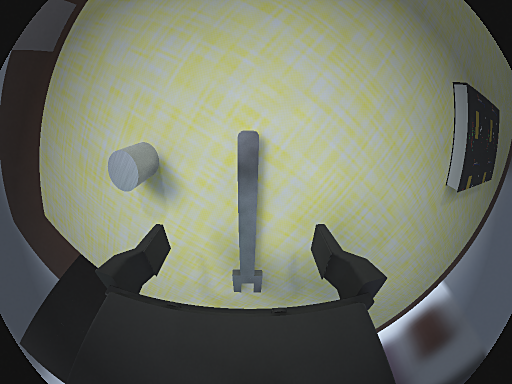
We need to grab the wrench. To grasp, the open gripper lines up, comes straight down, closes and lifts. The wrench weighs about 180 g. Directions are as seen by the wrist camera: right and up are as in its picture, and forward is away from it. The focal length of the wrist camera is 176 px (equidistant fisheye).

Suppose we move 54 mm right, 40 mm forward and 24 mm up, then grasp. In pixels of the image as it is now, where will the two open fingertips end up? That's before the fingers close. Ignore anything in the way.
(257, 195) and (356, 193)

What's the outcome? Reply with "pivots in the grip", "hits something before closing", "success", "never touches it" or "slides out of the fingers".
hits something before closing
